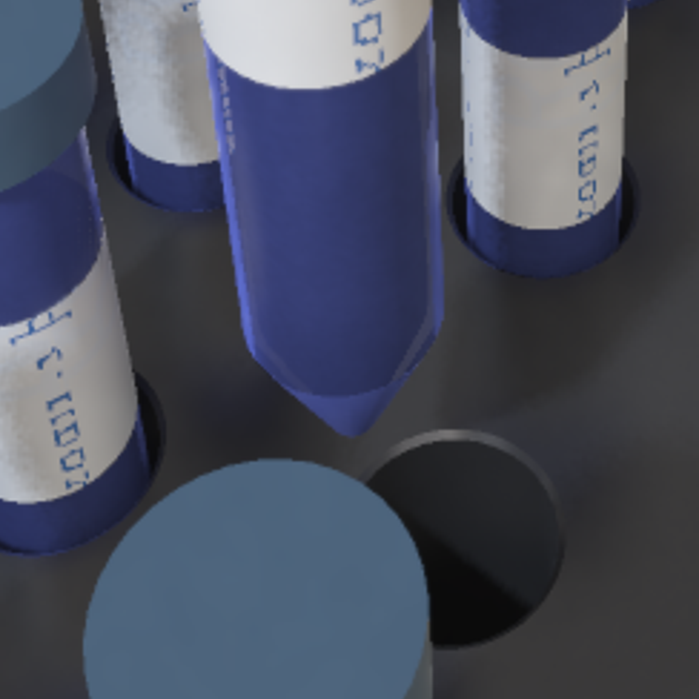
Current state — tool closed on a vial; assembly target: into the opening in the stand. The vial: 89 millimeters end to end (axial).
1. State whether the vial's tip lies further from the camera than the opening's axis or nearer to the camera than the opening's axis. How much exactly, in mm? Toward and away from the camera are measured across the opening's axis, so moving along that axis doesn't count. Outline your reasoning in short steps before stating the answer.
Lower end at (353, 414), opening at (451, 534)
Gap along the axis ≈ 15.0 mm
Pushed straight in, it lands at (363, 524)
Its miss has a component of 19.8 px further from the camera
Scale that way ≈ 11.79 px/mm
Offset = 19.8 / 11.79 = 1.7 mm
So: further, 1.7 mm
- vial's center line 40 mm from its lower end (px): (320, 47)
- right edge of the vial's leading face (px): (377, 411)
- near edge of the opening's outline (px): (460, 641)
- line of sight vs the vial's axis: 34°
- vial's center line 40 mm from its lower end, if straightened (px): (320, 47)
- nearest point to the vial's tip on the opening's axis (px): (446, 424)
